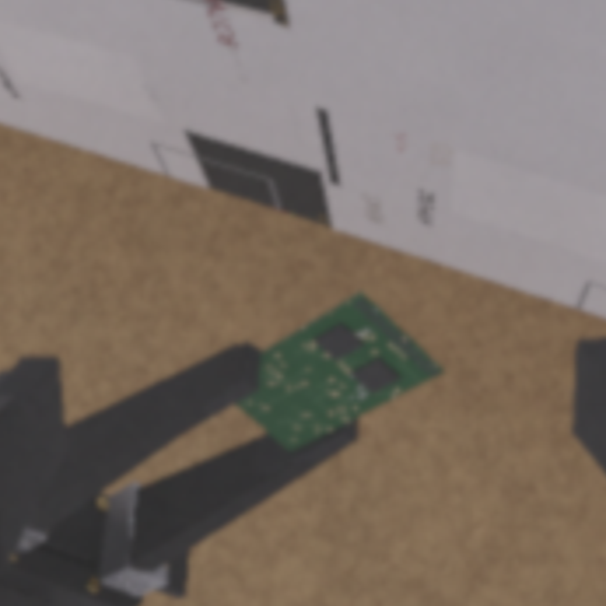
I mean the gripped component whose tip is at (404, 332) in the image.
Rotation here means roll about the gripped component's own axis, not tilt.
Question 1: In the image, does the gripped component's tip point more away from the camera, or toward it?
toward
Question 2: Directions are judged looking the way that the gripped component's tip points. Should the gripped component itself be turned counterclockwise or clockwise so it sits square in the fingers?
clockwise
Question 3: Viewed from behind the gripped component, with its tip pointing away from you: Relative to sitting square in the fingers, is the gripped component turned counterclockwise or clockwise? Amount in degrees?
16.3° counterclockwise
